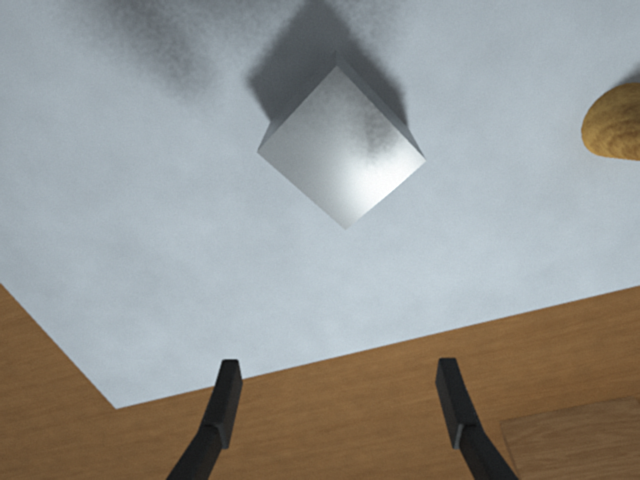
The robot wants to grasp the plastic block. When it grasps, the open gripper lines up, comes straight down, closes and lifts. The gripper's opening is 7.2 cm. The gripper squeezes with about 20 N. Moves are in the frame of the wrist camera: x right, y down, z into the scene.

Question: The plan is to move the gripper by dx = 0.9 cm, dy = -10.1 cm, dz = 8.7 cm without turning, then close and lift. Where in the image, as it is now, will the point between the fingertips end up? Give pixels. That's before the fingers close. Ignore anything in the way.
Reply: [346, 148]

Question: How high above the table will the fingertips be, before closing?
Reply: 3.4 cm

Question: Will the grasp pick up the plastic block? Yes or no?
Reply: No

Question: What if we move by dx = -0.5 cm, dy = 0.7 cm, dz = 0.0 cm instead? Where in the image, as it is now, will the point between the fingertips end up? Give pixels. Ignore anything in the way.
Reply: [324, 389]

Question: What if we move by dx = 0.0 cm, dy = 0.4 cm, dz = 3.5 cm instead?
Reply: [334, 356]

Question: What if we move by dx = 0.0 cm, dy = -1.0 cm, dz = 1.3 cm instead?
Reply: [336, 336]
